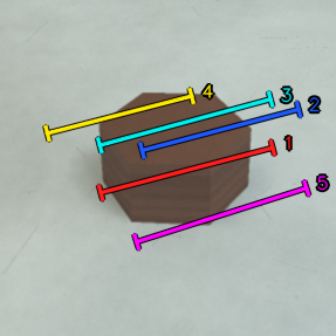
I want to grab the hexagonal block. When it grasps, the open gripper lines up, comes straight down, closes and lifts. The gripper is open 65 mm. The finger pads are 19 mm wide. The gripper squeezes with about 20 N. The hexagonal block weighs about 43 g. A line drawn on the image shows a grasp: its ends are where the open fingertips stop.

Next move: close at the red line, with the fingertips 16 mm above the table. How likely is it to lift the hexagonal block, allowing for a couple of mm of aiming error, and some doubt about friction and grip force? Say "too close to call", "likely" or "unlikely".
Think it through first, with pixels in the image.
Open fingertips: (100, 192) and (272, 147)
Way in: clear.
The fingers overlap it by 9 mm from their tips.
Width at the pads: 46 mm
Once gripped, the pads press on it head-on.
Weight: about 43 g
Center of mass: (174, 155), 14 mm horizontally from the middle of where it's gripped
The pads can hold that.
Answer: likely
